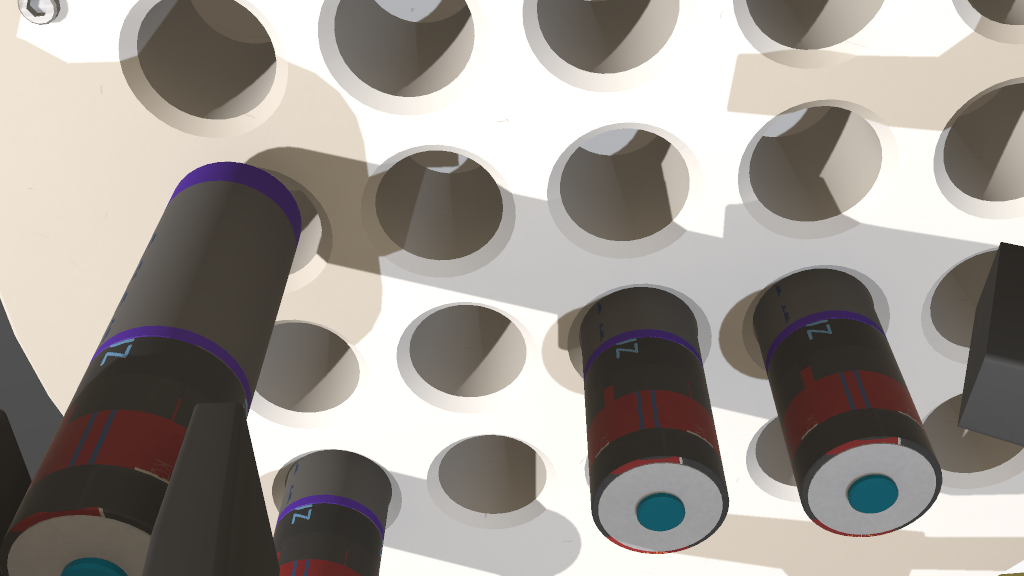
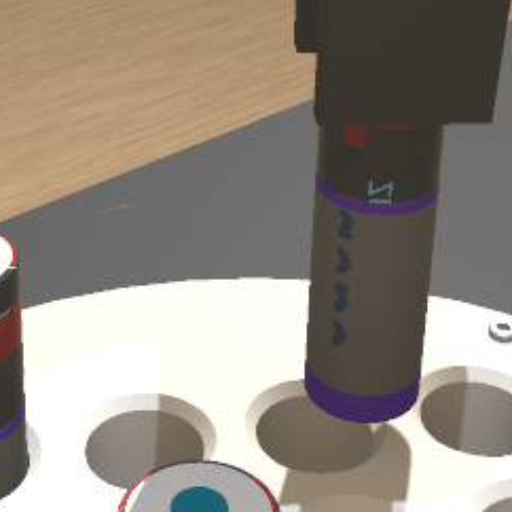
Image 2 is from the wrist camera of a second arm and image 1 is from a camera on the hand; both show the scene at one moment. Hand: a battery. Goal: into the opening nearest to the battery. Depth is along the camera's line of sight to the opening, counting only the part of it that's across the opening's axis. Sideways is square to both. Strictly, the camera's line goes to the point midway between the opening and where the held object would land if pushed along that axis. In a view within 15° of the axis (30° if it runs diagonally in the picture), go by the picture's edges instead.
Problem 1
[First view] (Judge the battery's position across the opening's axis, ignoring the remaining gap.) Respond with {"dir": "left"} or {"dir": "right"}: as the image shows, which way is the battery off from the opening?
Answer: {"dir": "left"}

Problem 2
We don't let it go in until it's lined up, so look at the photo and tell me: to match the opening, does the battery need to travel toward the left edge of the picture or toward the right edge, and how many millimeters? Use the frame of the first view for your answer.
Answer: Toward the right edge, 3.4 mm

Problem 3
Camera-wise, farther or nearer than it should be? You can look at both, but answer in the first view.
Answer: Nearer

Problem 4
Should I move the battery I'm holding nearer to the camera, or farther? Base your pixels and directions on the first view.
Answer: I should move it farther.

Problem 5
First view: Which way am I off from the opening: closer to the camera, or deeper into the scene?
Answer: Closer to the camera.
